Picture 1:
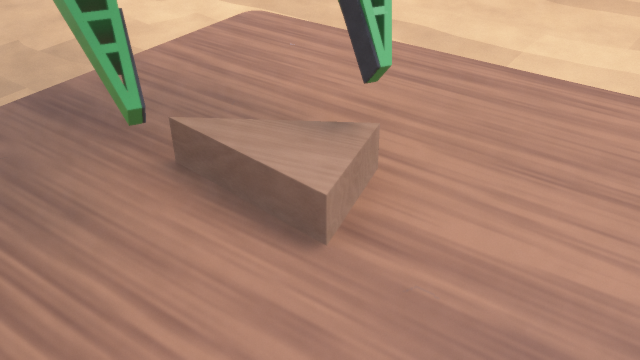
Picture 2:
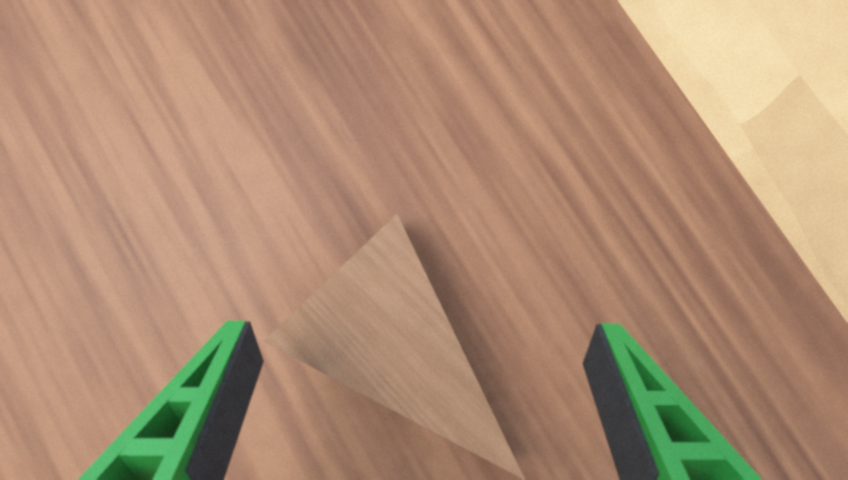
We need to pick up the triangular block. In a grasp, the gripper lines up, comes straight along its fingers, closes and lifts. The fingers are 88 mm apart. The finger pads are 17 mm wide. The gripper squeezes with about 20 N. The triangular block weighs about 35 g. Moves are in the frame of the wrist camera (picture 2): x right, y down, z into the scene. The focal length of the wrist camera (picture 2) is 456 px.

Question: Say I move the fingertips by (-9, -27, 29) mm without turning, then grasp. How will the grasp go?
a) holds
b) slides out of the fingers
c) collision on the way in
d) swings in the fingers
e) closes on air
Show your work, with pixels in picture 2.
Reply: Open fingertips: (262, 238) and (530, 240)
Their height above the table: 21 mm
Way in: clear.
The fingers overlap it by 11 mm from their tips.
They meet a corner or a slope.
That's too steep for friction to hold.
Answer: b

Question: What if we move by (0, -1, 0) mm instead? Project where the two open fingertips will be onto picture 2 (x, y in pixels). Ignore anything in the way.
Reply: (257, 336) and (588, 338)

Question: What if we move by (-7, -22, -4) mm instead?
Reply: (225, 259) and (568, 262)
